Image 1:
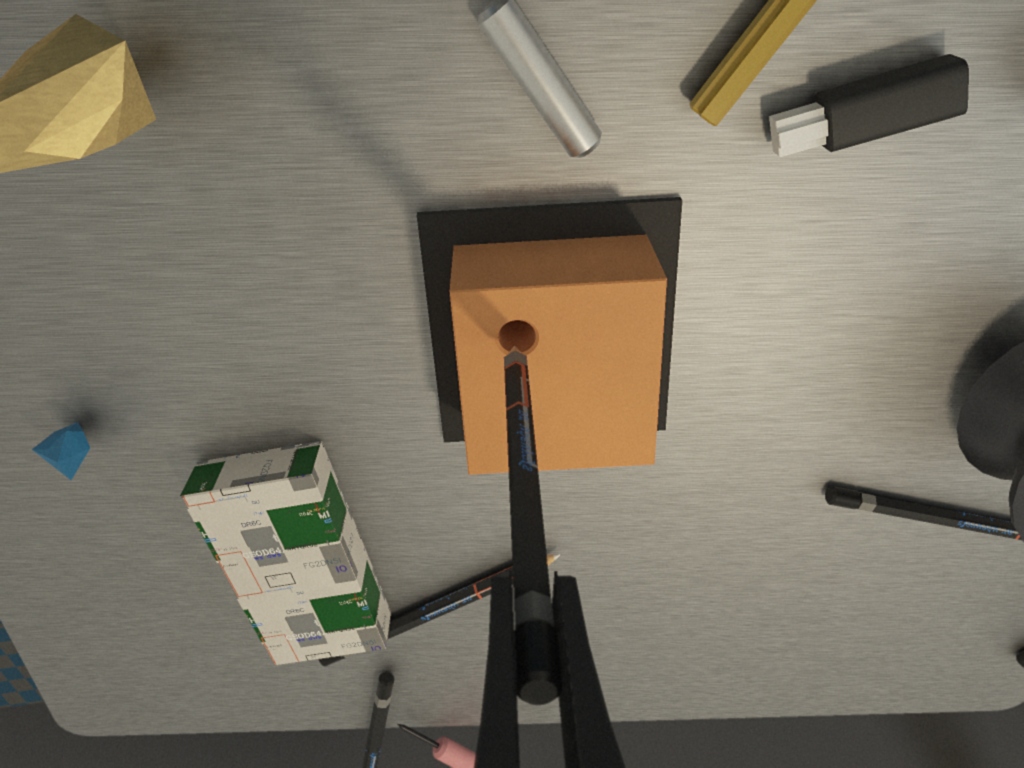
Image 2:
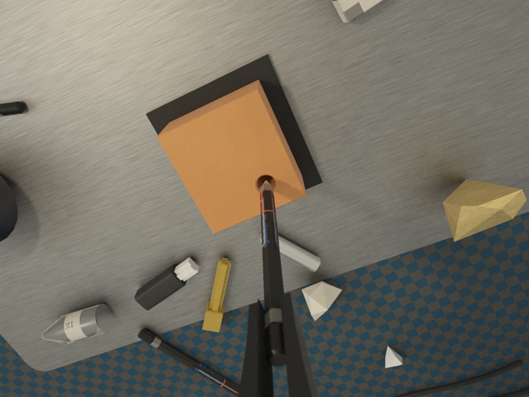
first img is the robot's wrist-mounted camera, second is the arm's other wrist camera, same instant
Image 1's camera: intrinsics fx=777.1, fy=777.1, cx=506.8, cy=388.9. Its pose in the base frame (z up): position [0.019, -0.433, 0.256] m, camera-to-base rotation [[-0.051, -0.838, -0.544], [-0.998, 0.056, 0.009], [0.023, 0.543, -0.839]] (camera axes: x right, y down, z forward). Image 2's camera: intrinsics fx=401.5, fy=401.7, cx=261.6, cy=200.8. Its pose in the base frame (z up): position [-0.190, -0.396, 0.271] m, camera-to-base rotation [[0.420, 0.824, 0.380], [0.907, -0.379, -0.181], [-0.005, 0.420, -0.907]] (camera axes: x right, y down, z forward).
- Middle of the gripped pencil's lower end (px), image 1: (514, 347)
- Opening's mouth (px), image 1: (517, 338)
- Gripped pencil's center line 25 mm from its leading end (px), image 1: (517, 384)
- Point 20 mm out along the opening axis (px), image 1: (519, 371)
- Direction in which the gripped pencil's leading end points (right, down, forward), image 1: [-0.02, -0.48, 0.88]
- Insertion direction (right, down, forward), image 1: [-0.02, -0.54, 0.84]
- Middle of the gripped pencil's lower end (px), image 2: (266, 181)
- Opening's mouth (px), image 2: (266, 184)
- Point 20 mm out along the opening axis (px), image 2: (266, 197)
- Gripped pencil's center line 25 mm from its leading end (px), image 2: (267, 200)
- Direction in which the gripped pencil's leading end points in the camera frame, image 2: [-0.02, -0.48, 0.88]
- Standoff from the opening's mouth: 1.2 mm
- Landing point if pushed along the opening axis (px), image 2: (266, 180)
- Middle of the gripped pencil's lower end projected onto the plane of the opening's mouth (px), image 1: (514, 345)

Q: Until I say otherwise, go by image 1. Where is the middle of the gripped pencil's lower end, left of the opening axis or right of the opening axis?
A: Left

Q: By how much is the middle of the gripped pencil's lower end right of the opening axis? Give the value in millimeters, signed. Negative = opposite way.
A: -1.0

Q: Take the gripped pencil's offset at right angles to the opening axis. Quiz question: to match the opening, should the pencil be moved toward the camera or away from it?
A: Toward it

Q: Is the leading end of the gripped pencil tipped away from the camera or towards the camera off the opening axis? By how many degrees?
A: 4 degrees away

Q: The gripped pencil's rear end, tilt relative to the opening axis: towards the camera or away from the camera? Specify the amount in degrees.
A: 4 degrees towards

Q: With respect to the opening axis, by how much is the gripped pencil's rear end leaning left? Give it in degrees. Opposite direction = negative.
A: 0

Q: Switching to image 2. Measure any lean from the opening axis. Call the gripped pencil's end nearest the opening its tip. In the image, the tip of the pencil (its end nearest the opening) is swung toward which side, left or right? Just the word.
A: left

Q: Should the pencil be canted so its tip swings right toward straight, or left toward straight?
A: Right
